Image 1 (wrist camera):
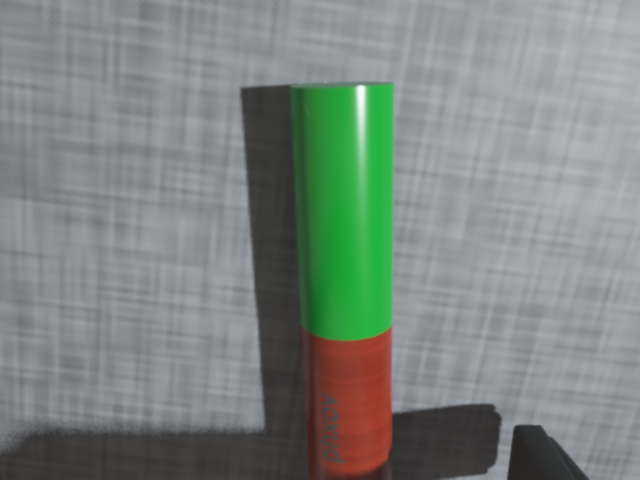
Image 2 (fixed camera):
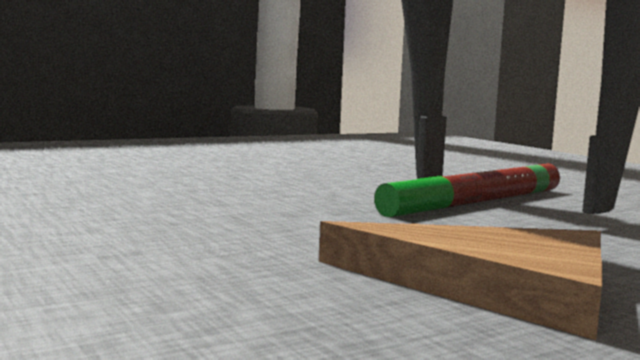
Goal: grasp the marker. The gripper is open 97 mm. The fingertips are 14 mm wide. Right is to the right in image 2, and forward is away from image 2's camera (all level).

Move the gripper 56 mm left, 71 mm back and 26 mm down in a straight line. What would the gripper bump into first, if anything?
The table
